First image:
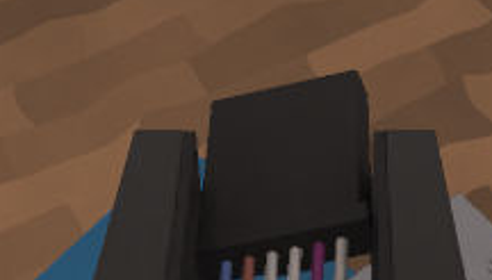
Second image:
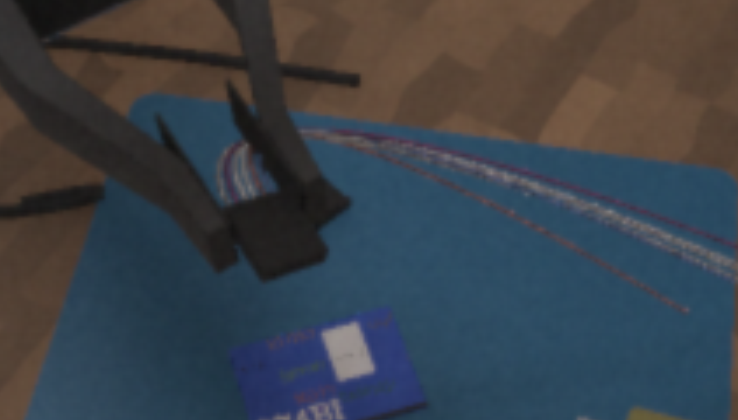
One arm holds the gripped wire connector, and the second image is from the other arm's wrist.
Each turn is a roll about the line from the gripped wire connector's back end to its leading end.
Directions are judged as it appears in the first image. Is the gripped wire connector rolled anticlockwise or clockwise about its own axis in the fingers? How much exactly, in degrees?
18° anticlockwise
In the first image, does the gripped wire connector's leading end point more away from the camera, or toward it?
away
